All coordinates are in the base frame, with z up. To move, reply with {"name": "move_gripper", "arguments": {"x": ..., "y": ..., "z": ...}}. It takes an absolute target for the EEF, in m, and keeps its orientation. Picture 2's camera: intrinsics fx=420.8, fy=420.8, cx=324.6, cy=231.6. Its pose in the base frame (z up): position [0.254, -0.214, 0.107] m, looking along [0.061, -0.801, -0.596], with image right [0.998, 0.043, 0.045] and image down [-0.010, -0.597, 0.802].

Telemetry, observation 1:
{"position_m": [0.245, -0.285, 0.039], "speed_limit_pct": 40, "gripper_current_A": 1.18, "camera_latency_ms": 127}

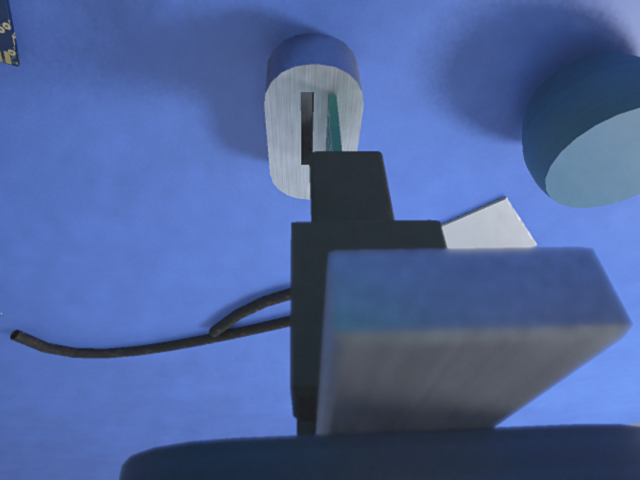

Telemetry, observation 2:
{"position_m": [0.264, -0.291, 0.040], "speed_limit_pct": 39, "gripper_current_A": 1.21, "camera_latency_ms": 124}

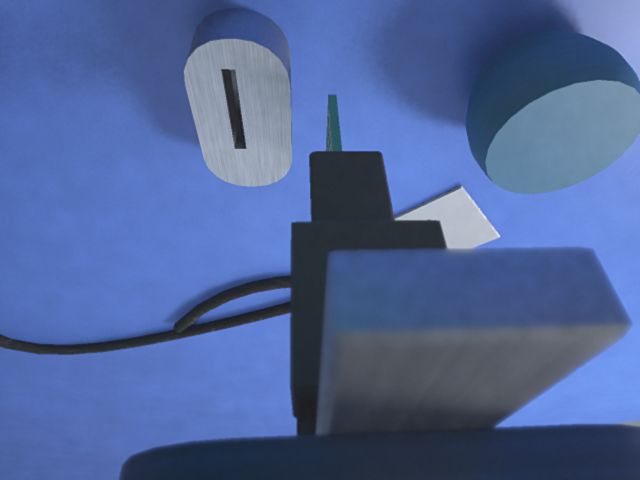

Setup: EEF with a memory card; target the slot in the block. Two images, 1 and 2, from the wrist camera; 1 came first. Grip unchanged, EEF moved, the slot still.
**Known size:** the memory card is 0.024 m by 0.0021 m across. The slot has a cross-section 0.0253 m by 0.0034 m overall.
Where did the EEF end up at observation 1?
[0.245, -0.285, 0.039]
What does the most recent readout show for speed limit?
39%
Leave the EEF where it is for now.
{"name": "move_gripper", "arguments": {"x": 0.264, "y": -0.291, "z": 0.040}}
